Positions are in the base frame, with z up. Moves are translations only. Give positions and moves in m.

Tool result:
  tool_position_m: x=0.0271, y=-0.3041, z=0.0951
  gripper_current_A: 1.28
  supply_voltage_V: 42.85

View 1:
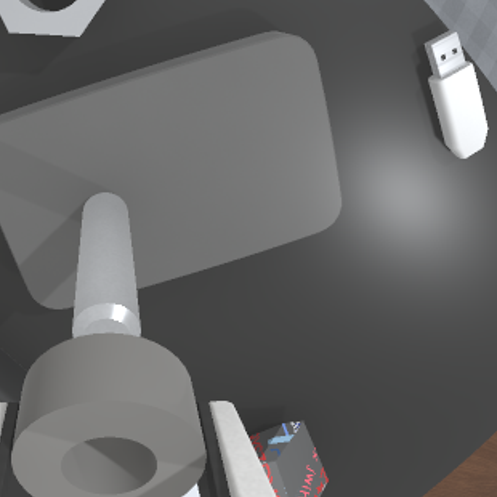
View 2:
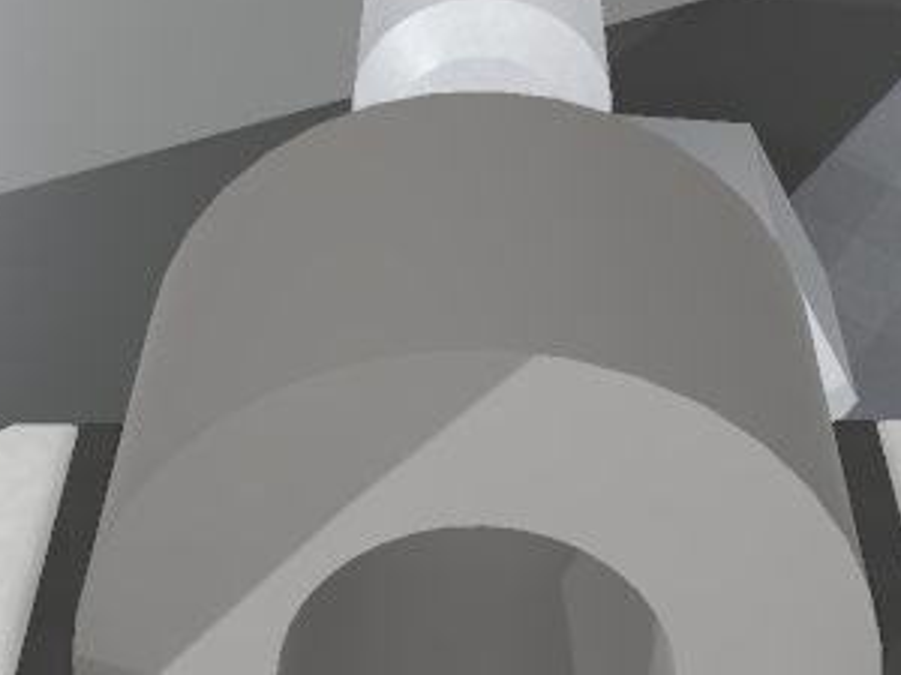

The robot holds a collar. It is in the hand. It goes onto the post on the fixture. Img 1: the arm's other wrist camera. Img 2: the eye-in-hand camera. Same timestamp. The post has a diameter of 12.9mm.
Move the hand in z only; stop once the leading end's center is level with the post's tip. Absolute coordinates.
x=0.0271, y=-0.3041, z=0.0788
